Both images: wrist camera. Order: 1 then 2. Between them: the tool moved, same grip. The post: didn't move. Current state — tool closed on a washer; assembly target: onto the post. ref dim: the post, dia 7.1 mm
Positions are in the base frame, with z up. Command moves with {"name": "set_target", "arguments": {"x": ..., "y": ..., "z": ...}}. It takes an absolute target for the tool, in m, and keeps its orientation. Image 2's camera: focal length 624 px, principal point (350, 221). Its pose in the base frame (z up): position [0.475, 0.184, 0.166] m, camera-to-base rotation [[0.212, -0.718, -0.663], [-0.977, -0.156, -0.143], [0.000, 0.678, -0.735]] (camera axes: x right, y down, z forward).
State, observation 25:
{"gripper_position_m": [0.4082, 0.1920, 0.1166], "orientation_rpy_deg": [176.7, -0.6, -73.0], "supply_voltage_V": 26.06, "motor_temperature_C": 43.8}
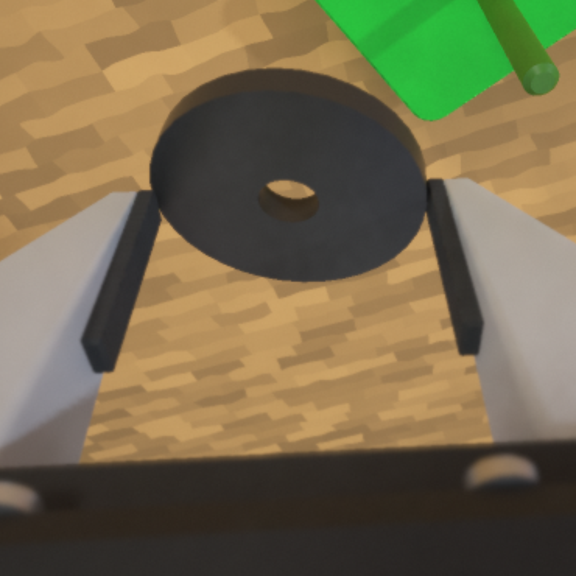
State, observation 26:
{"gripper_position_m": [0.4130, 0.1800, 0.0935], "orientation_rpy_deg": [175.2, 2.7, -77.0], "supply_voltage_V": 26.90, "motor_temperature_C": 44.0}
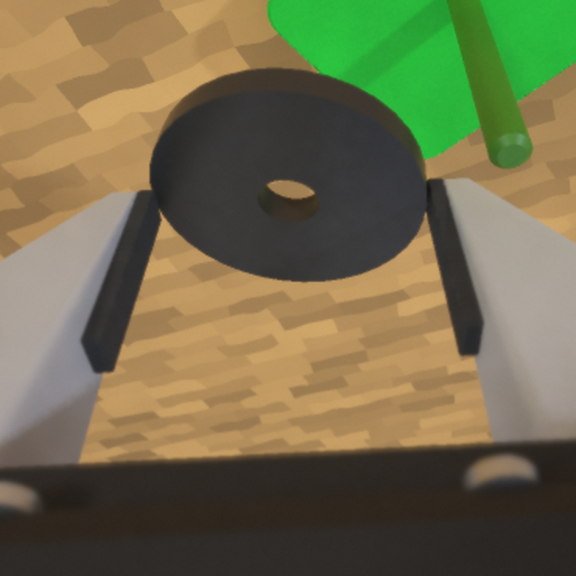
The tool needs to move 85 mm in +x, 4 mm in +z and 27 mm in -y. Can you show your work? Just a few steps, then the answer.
Now at [0.4130, 0.1800, 0.0935]
Move by [0.0850, -0.0270, 0.0040]
x: 0.4130 + 0.0850 = 0.4980
y: 0.1800 - 0.0270 = 0.1530
z: 0.0935 + 0.0040 = 0.0975
Final answer: {"name": "set_target", "arguments": {"x": 0.4980, "y": 0.1530, "z": 0.0975}}
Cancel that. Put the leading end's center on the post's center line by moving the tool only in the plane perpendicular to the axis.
{"name": "set_target", "arguments": {"x": 0.4210, "y": 0.1464, "z": 0.0935}}
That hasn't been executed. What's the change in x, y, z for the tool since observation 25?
[0.0048, -0.0120, -0.0231]
